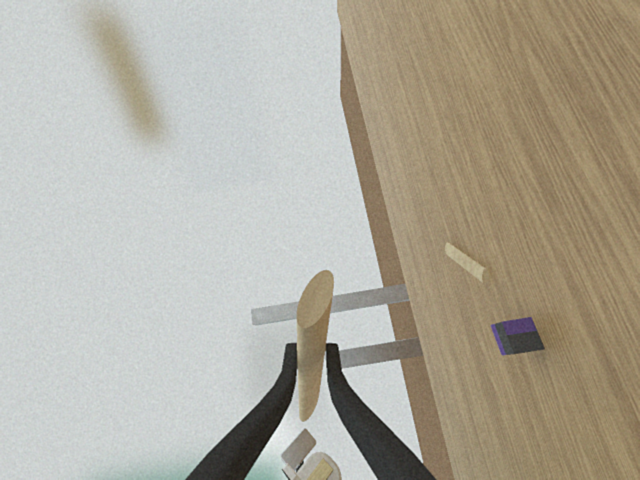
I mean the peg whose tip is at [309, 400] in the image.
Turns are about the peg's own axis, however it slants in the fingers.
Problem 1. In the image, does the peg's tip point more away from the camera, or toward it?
away

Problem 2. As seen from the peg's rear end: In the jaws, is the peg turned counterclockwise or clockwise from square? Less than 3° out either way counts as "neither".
clockwise

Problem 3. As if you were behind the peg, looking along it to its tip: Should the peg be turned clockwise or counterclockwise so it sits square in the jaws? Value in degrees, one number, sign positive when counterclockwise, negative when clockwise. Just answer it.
21

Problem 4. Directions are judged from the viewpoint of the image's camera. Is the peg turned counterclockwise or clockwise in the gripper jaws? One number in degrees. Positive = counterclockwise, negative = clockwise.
-21
